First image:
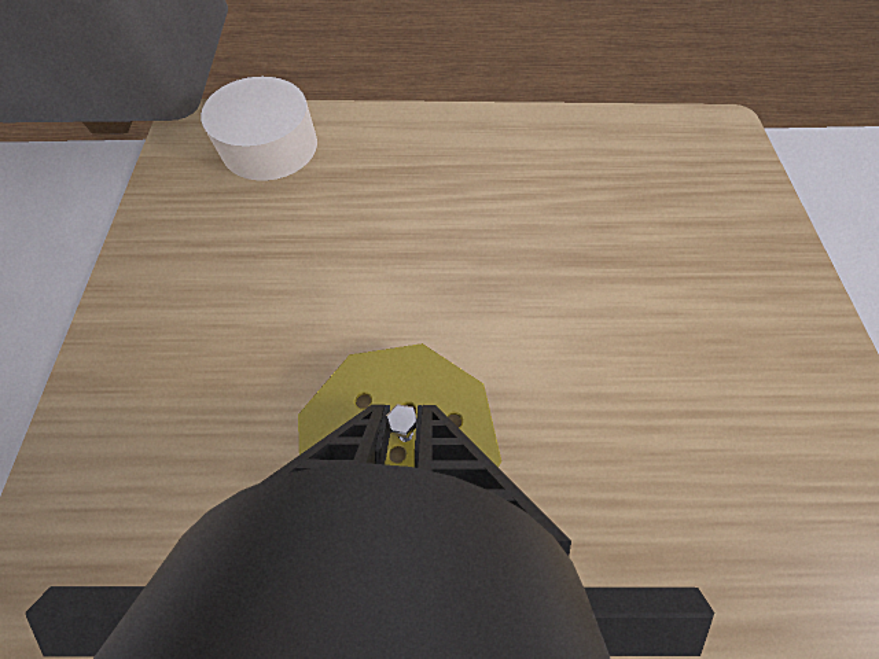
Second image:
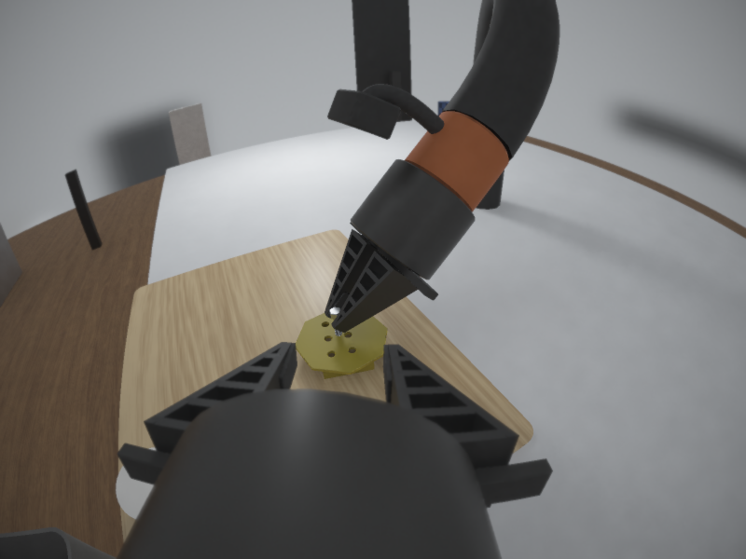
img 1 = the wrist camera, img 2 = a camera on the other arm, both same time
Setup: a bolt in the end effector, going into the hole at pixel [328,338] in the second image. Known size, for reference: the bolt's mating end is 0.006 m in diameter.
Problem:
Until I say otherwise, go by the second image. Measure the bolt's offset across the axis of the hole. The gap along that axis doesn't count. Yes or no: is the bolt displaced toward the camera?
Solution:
No

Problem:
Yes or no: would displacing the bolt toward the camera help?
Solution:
Yes

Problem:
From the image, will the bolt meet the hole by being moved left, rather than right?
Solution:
Yes
